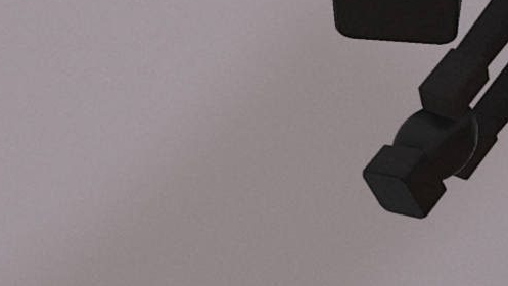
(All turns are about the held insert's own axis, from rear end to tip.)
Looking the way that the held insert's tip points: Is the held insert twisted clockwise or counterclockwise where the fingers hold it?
clockwise
